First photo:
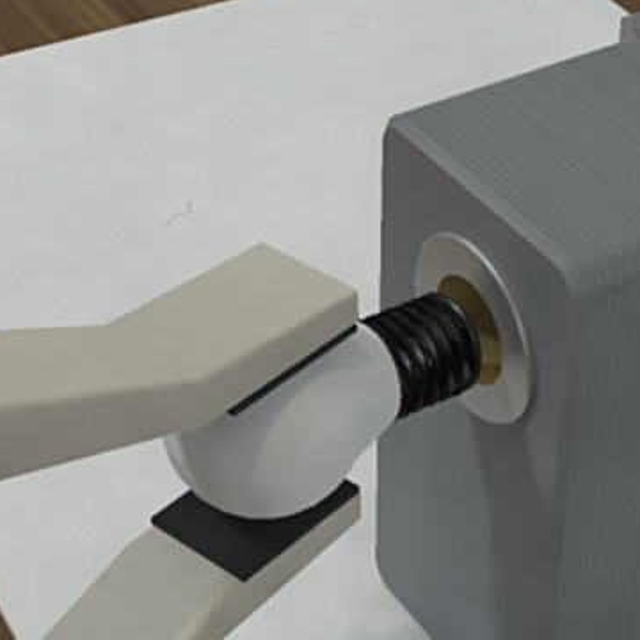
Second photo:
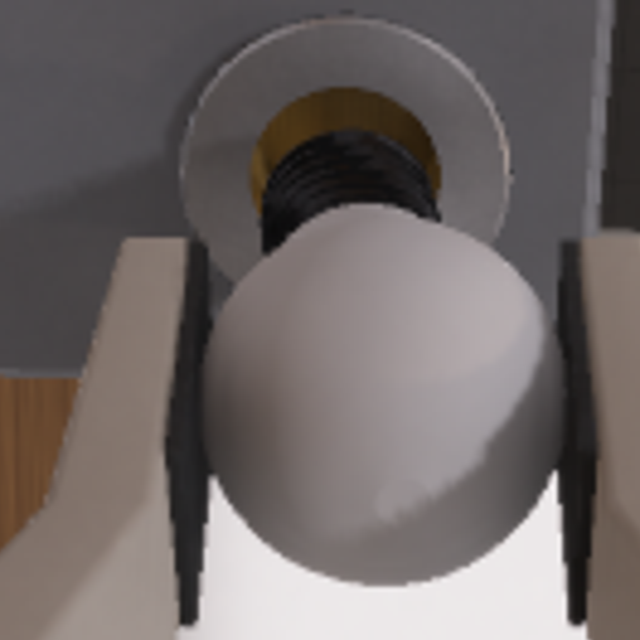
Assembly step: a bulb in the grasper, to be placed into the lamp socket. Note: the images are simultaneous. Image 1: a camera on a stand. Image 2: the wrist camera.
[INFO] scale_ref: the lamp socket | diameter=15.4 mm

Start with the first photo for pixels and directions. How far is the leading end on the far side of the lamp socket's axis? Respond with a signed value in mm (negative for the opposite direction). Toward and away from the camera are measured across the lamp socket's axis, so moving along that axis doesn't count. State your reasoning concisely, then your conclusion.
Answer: The first photo: leading end at [449, 341], lamp socket at [468, 330]
The second photo: leading end at [346, 204], lamp socket at [345, 178]
Let g be the gap along the axis, d the offset away from the first photo's camera, and s the offset downward in the first photo
s ≈ 0.5 mm
In the first photo it looks 2.9 mm out along the axis: 0.89 g + 0.46 d = 2.9
In the second photo it looks 2.0 mm out along the axis: 0.33 g - 0.64 d + 0.69 s = 2.0
Solving: g = 3.6 mm, d = -0.7 mm
Final answer: -0.7

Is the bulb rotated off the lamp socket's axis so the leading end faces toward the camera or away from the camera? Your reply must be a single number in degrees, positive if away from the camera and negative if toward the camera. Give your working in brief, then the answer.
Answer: If it were straight, the bulb would be seen about 63° from end-on
It's seen about 54° from end-on
Its back end leans 63 - 54 = 9° toward the camera, so its leading end points away from the camera
Final answer: 9
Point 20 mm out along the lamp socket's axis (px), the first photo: [337, 381]
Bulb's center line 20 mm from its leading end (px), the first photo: [326, 389]
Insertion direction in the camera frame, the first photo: [0.83, -0.30, 0.47]
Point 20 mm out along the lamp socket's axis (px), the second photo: [338, 270]
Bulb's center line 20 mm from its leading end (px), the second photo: [370, 329]
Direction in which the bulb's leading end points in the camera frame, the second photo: [-0.11, -0.44, 0.89]
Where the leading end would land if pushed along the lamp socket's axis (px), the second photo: [347, 189]
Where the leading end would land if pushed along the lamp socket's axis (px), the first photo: [472, 332]

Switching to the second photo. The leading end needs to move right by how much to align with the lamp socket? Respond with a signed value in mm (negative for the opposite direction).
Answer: -0.2

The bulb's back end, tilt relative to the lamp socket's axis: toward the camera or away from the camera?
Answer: Away

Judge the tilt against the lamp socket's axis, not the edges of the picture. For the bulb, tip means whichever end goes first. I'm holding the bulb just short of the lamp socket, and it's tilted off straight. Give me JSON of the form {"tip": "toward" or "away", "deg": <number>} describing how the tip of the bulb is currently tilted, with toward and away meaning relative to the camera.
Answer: {"tip": "toward", "deg": 6}
